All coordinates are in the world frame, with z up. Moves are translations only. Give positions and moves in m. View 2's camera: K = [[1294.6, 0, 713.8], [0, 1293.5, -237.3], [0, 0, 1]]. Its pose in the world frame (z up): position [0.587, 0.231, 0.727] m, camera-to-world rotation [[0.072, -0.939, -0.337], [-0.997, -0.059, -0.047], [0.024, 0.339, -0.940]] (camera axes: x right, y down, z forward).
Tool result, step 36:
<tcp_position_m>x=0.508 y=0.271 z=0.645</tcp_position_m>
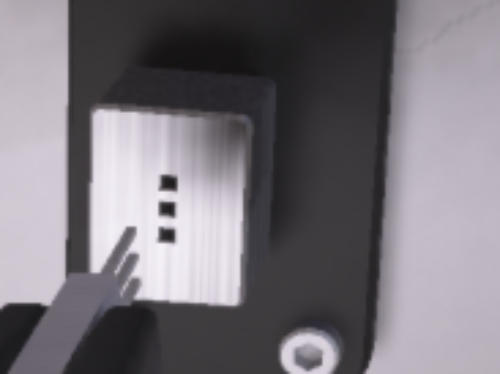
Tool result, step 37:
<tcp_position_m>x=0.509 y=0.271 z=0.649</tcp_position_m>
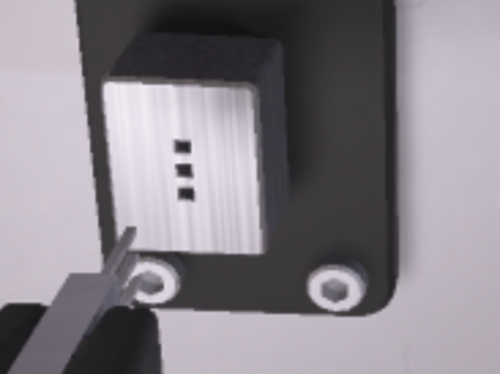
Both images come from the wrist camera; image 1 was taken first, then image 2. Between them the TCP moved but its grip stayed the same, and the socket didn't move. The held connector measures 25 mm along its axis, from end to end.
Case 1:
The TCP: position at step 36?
x=0.508 y=0.271 z=0.645

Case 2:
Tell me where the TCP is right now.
x=0.509 y=0.271 z=0.649
